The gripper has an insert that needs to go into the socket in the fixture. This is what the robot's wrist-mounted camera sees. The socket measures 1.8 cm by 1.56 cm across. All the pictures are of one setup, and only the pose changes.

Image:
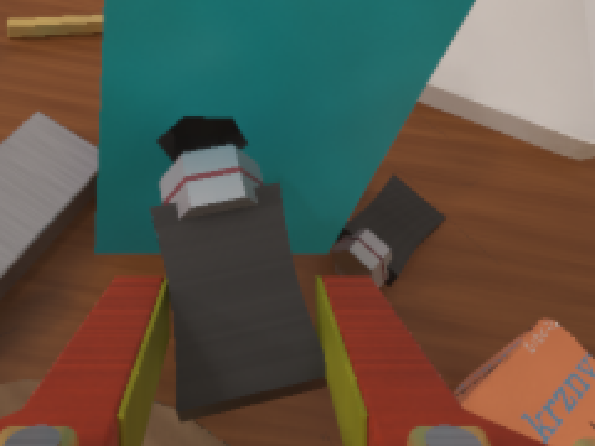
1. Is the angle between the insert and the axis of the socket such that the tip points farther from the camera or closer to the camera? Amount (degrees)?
5.0° closer

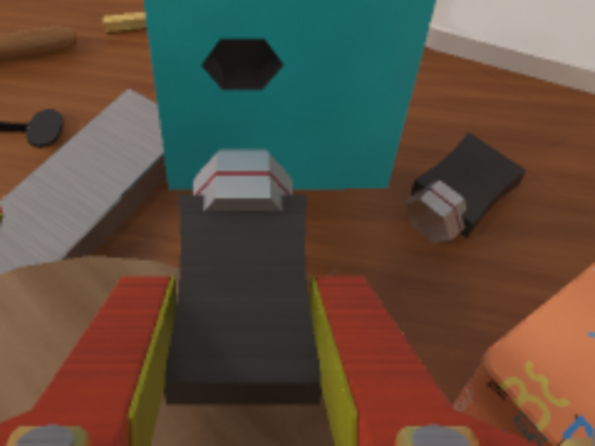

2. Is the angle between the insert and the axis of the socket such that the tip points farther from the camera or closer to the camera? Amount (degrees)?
0.0°

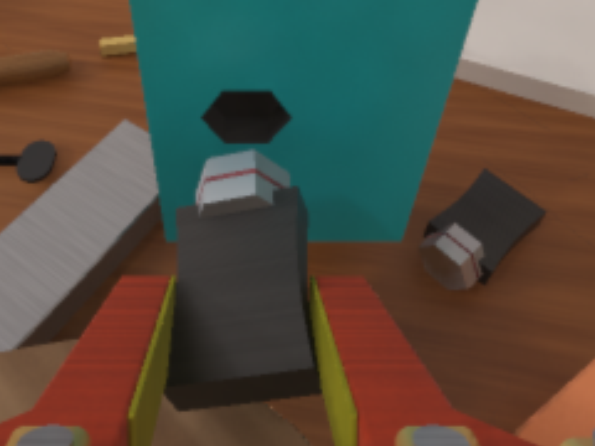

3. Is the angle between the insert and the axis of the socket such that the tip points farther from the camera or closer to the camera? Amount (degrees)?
3.3° farther

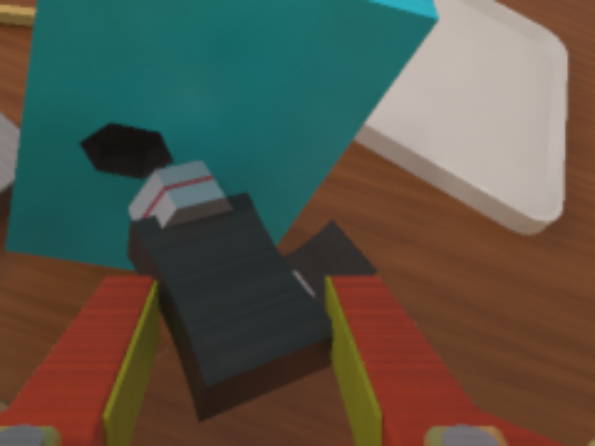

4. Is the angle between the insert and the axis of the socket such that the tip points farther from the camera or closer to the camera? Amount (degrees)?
13.8° farther

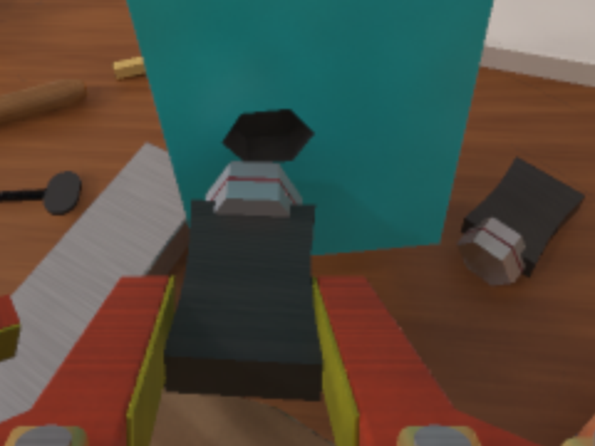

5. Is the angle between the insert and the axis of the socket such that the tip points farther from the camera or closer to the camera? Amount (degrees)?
13.1° farther

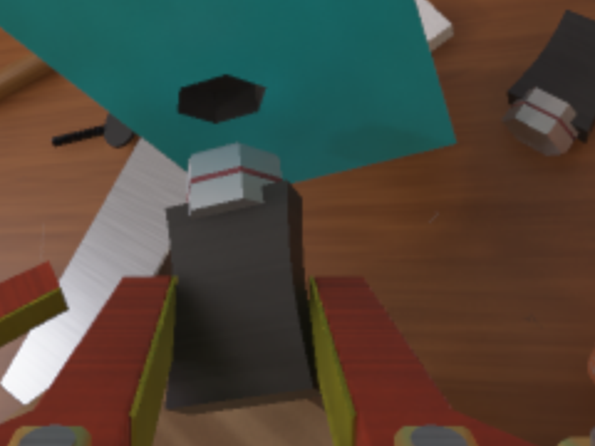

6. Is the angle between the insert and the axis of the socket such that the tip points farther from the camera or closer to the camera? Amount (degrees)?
2.3° farther

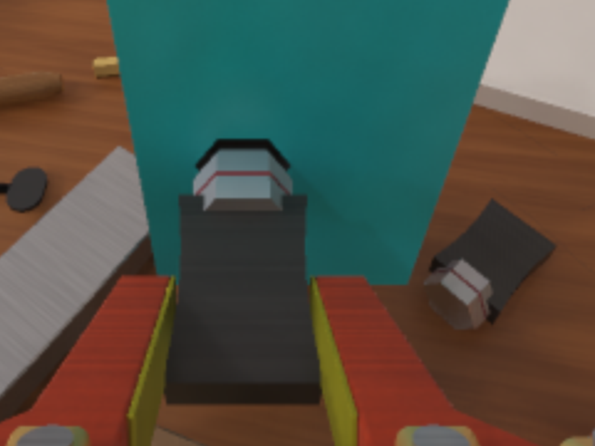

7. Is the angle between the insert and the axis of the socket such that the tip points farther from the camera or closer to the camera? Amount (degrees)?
0.0°

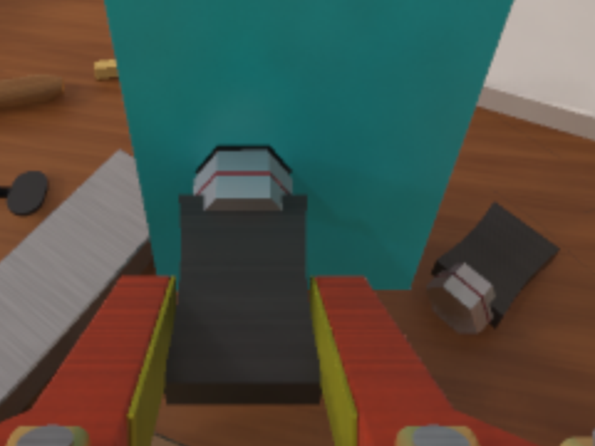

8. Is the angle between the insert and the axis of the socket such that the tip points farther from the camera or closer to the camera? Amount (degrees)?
0.0°
